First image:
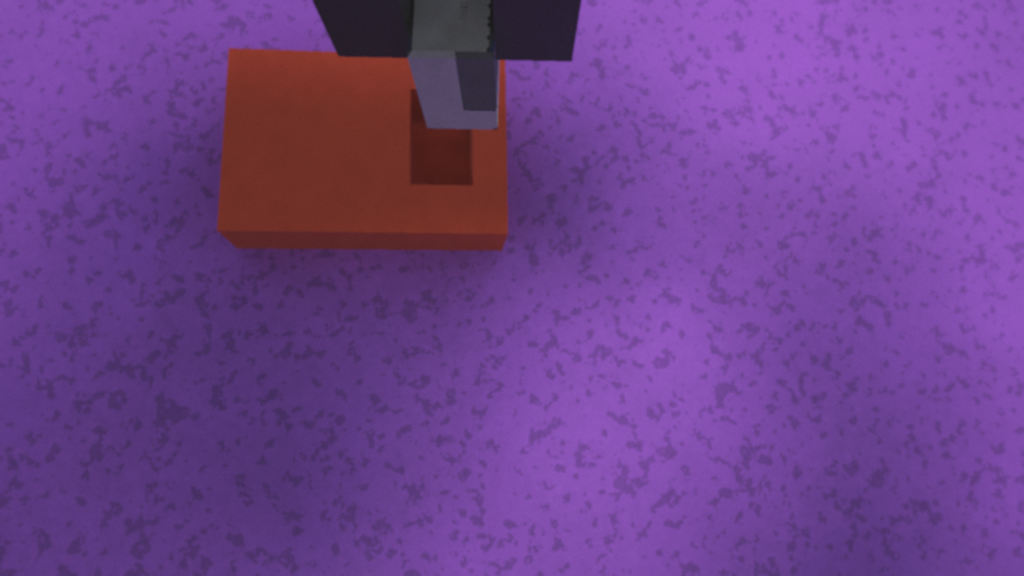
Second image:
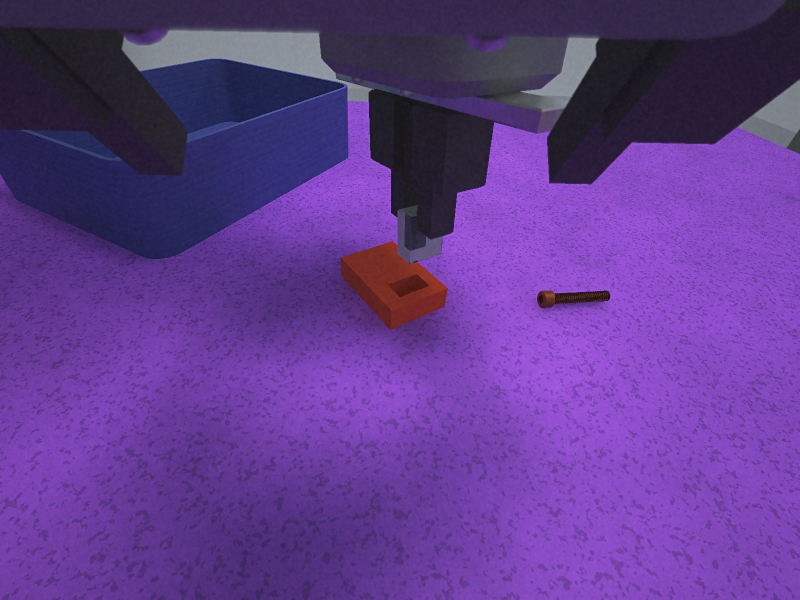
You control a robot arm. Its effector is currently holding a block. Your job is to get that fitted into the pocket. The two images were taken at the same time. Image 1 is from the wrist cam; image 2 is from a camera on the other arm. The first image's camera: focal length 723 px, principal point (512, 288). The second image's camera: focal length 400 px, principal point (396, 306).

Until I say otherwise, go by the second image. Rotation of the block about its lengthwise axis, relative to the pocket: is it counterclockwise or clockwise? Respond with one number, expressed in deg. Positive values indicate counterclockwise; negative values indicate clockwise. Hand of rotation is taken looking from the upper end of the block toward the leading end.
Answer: -2

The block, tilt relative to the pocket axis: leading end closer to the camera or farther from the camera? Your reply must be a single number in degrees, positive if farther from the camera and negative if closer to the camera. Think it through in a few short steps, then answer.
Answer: If it were straight, the block would be seen about 56° from end-on
It's seen about 61° from end-on
Its upper end leans 61 - 56 = 5° farther from the camera, so its leading end points closer to the camera
Answer: -5

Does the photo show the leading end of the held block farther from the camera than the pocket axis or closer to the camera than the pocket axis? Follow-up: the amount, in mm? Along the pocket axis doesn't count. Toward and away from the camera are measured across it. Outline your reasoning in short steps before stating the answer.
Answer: The second image: leading end at (419, 255), pocket at (408, 285)
The first image: leading end at (464, 77), pocket at (441, 136)
Let g be the gap along the axis, d the offset away from the second image's camera, and s the offset to the right in the second image
s ≈ 3.6 mm
In the second image it looks 14.8 mm out along the axis: 0.79 g + 0.62 d - 0.01 s = 14.8
In the first image it looks 3.6 mm across the axis (right is positive): -0.77 d + 0.63 s = 3.6
Solving: g = 20.1 mm, d = -1.7 mm
Answer: closer, 1.7 mm

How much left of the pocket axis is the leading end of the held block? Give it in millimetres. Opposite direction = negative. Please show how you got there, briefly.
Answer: Leading end at (419, 255), pocket at (408, 285)
Gap along the axis ≈ 20.2 mm
Pushed straight in, it lands at (415, 287)
Its miss has a component of 7.1 px right
Scale that way ≈ 1.95 px/mm
Offset = 7.1 / 1.95 = 3.6 mm
Answer: -3.6

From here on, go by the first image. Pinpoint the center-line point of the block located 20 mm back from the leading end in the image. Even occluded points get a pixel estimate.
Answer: (454, 4)

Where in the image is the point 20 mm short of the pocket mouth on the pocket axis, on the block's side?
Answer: (441, 87)

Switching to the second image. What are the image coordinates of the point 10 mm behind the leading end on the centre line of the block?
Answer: (420, 236)

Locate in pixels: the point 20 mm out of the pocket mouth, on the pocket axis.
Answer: (411, 252)

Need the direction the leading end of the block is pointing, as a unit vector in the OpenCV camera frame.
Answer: [-0.01, 0.81, 0.59]

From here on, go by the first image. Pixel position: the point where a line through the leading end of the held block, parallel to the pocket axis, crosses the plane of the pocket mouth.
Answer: (460, 128)

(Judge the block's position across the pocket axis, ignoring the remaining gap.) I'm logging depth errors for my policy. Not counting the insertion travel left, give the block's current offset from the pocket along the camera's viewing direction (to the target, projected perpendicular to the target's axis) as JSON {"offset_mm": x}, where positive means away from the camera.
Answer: {"offset_mm": 1.9}

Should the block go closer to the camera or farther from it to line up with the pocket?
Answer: Closer
